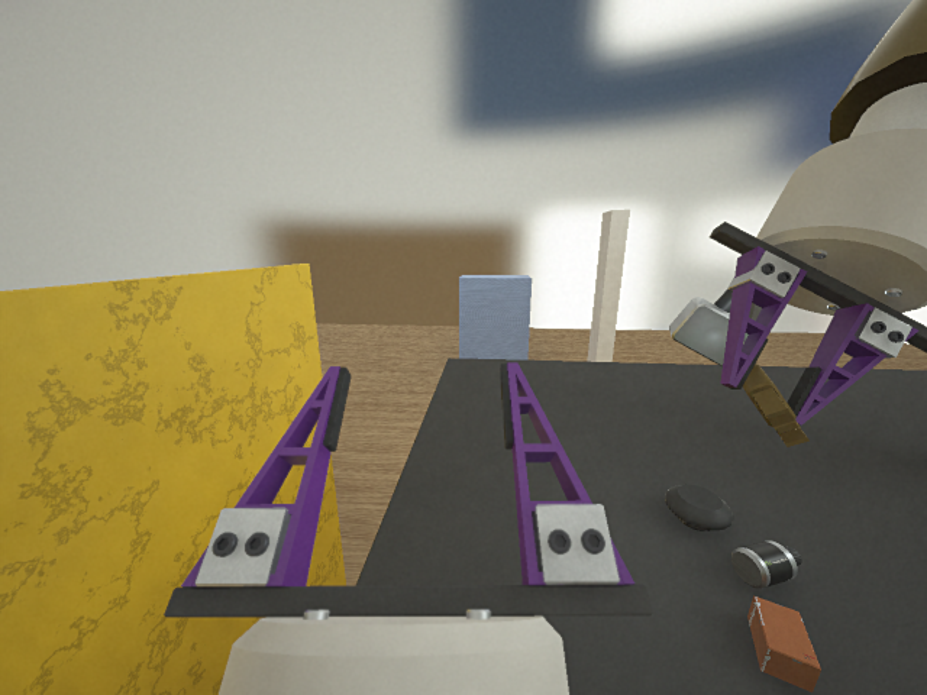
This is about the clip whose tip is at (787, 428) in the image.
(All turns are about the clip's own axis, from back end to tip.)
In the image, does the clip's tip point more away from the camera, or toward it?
Toward
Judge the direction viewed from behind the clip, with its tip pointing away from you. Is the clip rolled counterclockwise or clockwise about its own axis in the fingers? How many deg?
Counterclockwise, 23.5°
